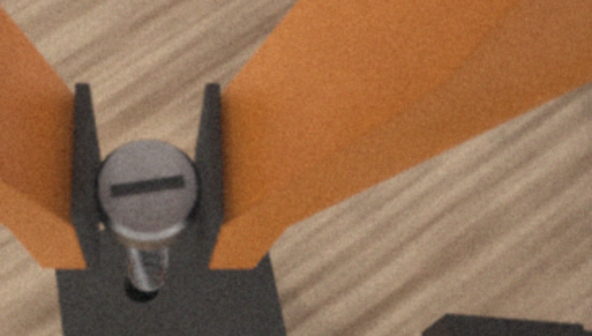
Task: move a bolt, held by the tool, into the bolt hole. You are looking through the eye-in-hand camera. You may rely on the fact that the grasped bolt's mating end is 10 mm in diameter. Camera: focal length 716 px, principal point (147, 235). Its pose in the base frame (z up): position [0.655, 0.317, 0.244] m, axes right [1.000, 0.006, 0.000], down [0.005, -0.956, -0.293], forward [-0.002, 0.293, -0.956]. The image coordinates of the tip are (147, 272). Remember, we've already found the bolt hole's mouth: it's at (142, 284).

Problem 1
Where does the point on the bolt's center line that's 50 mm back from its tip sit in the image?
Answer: (147, 208)
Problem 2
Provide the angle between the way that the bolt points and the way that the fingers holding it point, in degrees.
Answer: 0 degrees
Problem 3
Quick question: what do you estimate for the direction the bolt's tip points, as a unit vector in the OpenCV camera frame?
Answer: [0.00, 0.29, 0.96]
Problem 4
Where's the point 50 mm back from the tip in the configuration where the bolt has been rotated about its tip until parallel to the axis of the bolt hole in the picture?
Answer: (147, 208)
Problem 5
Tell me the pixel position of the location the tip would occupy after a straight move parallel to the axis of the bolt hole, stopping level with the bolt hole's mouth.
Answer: (147, 288)
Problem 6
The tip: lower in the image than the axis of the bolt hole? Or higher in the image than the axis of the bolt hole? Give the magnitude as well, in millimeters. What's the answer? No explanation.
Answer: Lower, 1.0 mm
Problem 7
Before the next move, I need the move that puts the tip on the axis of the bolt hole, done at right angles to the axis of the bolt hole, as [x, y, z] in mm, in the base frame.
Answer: [-1.6, 1.0, 0.0]
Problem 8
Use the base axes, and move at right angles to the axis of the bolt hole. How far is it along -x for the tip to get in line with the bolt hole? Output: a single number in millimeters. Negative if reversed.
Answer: +1.6
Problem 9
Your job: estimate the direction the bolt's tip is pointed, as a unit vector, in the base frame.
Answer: [0.00, 0.00, -1.00]
